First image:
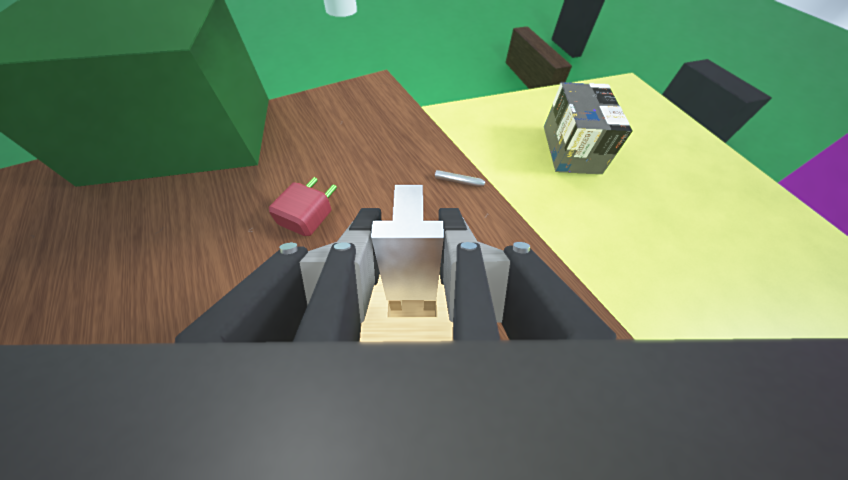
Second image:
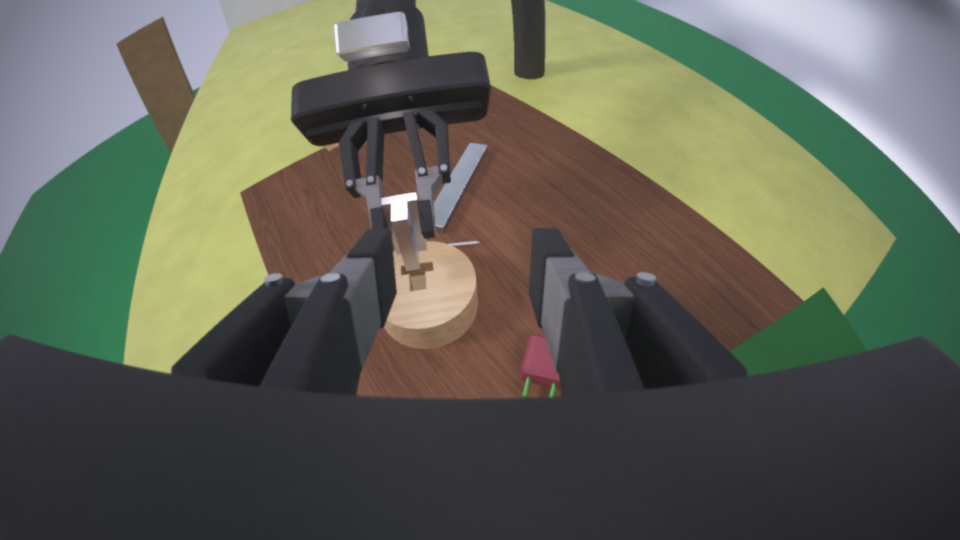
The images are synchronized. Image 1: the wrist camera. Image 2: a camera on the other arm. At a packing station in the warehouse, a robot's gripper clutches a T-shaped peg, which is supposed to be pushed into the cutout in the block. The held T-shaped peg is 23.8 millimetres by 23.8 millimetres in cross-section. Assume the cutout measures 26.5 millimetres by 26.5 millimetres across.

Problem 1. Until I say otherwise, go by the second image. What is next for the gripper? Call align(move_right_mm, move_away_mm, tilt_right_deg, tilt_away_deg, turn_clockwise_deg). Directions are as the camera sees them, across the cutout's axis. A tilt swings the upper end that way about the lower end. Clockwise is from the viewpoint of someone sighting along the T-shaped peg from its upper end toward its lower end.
align(0.0, -1.0, 0, 0, 0)
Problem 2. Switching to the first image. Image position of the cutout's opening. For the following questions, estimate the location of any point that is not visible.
[412, 293]
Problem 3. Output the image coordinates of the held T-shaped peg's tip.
[411, 277]
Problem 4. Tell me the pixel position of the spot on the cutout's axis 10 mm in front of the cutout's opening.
[411, 286]
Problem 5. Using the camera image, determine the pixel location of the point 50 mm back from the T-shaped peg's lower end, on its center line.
[408, 213]
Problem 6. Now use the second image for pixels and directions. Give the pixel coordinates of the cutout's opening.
[417, 276]
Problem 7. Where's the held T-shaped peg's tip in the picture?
[412, 257]
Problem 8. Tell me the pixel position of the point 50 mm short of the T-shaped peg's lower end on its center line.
[399, 209]
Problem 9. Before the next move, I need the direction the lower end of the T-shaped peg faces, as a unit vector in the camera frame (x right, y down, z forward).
[0.04, 0.60, 0.80]
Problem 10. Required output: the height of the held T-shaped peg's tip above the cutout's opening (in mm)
22.3 mm
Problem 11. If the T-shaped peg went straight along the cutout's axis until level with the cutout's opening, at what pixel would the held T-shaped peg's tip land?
[417, 275]
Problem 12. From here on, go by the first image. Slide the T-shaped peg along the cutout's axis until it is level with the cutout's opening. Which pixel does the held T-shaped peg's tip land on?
[412, 295]
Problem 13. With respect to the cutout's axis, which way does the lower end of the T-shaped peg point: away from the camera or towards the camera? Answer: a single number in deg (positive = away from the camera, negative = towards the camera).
0
